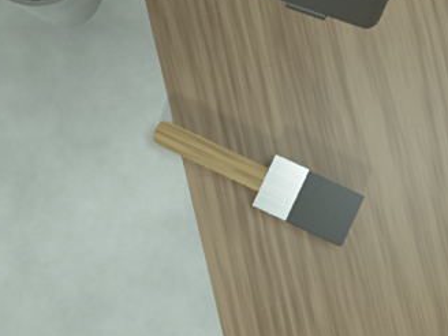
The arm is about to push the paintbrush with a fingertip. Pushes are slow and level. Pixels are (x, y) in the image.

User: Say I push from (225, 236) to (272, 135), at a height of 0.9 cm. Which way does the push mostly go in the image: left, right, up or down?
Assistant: up

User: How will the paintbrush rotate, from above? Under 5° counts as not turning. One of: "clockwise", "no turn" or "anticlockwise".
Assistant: clockwise
